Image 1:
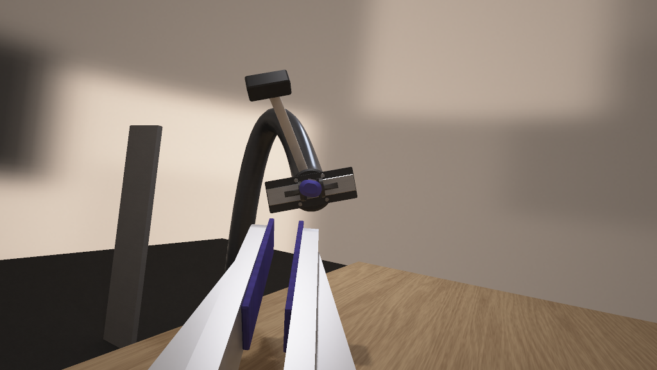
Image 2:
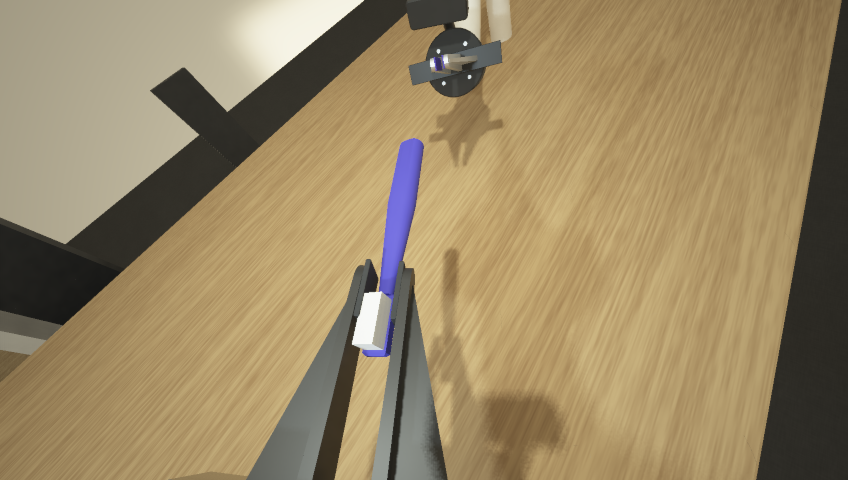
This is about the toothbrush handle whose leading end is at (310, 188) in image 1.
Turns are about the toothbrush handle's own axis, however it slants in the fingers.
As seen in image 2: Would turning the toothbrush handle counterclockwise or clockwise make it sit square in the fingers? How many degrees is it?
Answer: clockwise, 20°
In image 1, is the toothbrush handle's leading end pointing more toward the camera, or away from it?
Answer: toward
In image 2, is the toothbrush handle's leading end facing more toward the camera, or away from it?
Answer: away
